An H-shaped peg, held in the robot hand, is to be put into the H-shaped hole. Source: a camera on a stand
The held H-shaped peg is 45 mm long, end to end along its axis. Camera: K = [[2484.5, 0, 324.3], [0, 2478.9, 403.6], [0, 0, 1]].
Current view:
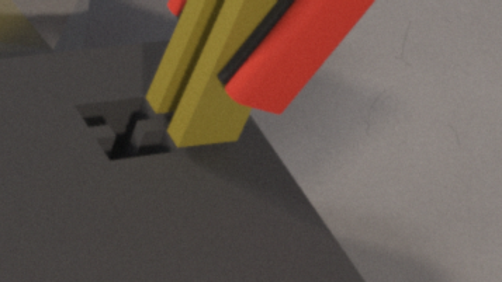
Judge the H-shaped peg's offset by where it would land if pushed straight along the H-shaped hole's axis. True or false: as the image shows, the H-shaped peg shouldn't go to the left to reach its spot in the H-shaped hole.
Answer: False

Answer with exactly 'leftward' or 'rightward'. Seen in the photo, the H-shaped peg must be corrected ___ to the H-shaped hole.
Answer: leftward

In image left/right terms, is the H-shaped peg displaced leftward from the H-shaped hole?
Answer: No

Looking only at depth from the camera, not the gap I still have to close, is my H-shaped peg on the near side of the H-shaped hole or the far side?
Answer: It's on the far side.

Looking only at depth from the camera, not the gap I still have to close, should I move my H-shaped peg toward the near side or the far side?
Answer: Toward the near side.

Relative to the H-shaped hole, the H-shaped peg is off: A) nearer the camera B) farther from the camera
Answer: B

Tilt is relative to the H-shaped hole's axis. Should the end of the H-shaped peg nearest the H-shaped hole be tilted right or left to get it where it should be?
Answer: right

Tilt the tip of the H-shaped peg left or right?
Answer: Right
